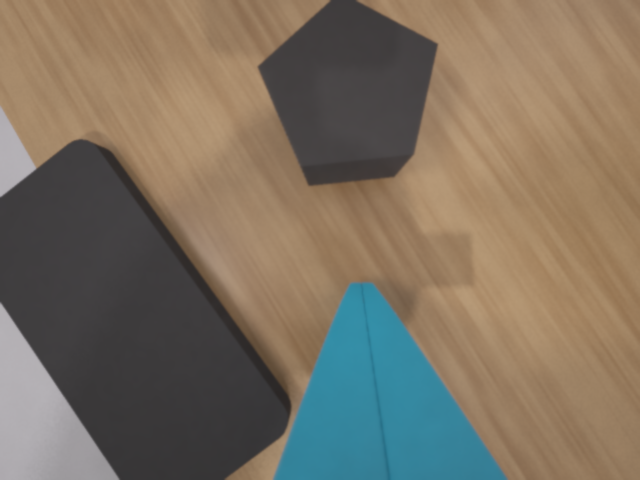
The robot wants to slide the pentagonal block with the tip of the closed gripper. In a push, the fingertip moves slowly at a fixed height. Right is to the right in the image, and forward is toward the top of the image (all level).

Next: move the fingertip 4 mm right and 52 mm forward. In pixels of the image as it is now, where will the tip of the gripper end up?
[370, 148]

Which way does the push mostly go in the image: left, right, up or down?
up

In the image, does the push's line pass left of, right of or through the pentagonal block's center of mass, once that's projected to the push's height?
Right of it

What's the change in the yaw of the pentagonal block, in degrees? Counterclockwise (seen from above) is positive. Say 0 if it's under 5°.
7
